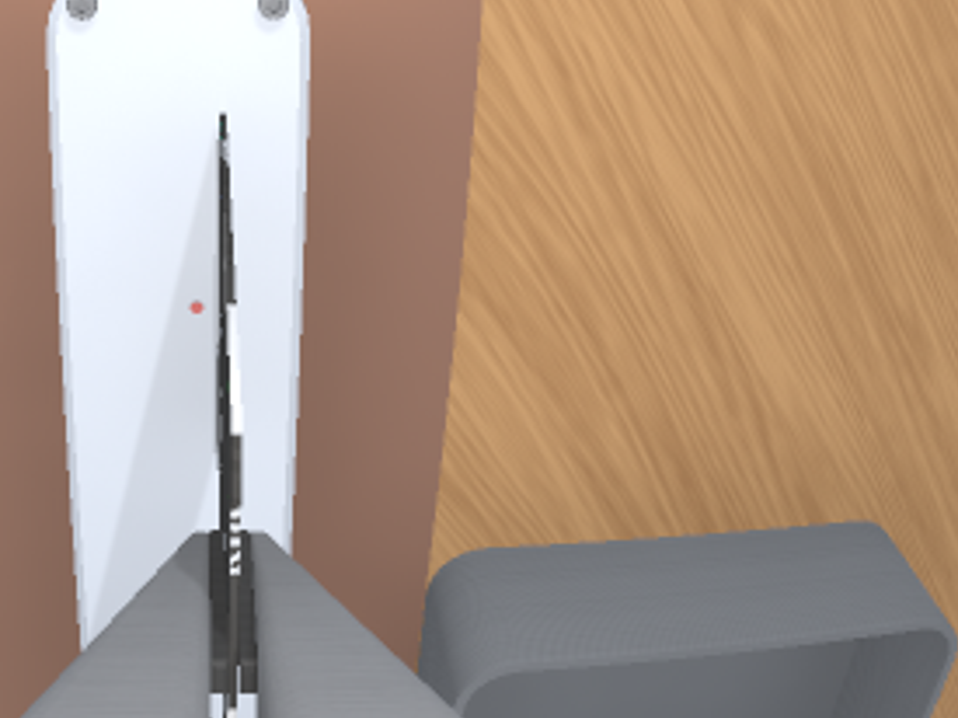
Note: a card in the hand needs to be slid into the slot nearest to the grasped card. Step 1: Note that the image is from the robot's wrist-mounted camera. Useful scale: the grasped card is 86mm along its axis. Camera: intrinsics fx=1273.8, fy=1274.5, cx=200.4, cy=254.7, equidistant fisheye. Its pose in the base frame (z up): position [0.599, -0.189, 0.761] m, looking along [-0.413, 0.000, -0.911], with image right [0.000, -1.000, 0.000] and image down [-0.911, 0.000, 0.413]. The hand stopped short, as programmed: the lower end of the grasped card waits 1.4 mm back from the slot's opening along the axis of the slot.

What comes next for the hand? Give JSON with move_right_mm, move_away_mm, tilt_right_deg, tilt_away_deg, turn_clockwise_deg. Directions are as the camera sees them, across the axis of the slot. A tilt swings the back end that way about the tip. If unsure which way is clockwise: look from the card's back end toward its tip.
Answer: {"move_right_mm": -0.4, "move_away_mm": 5.1, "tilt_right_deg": 0, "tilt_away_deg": 0, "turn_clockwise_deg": 0}

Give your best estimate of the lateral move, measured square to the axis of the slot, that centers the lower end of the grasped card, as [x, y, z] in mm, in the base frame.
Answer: [-5.1, 0.2, 0.0]

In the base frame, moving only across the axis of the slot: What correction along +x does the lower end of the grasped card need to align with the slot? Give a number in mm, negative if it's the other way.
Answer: -5.1

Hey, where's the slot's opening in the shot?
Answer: (220, 307)

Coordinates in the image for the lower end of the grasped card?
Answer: (221, 281)

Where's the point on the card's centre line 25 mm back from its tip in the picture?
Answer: (224, 361)

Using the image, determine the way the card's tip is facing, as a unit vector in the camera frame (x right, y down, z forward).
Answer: [0.00, -0.41, 0.91]

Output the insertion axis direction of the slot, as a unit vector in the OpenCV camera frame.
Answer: [0.00, -0.41, 0.91]

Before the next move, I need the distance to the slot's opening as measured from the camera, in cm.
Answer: 19.8 cm

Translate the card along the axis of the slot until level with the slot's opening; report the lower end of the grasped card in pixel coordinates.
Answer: (221, 277)

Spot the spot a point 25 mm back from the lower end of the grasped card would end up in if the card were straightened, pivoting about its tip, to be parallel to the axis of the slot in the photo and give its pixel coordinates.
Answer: (224, 361)

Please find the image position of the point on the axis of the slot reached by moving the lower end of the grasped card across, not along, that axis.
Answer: (220, 311)

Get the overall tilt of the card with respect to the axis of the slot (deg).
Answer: 0.1
